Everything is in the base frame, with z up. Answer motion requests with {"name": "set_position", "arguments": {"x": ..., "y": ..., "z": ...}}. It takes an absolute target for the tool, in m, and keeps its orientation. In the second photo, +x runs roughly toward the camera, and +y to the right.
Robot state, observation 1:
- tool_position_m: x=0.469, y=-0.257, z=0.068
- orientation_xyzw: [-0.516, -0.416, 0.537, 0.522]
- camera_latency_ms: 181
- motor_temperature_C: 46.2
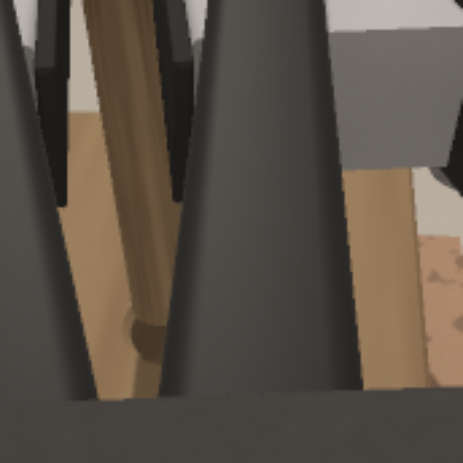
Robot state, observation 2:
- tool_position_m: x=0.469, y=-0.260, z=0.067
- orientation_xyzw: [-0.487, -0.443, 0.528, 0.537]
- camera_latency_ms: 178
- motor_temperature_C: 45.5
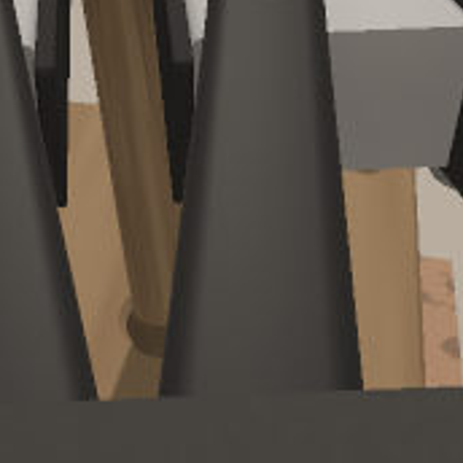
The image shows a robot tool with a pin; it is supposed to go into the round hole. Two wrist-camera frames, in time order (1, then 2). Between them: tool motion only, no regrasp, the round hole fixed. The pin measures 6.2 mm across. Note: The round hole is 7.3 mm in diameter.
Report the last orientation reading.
[-0.487, -0.443, 0.528, 0.537]

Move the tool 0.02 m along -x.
{"name": "set_position", "arguments": {"x": 0.449, "y": -0.260, "z": 0.067}}

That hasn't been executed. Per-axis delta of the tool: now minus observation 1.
x=0.000, y=-0.003, z=-0.001

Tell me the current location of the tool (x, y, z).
x=0.469, y=-0.260, z=0.067
